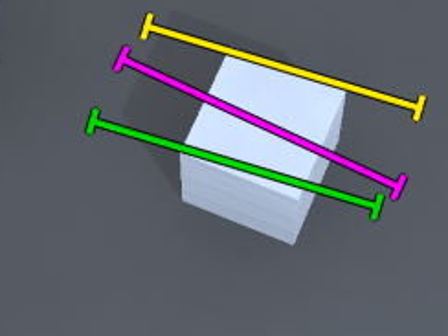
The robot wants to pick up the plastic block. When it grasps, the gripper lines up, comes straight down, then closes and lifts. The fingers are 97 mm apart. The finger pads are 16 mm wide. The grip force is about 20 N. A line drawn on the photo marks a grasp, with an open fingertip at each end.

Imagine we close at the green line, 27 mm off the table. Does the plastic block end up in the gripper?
Yes
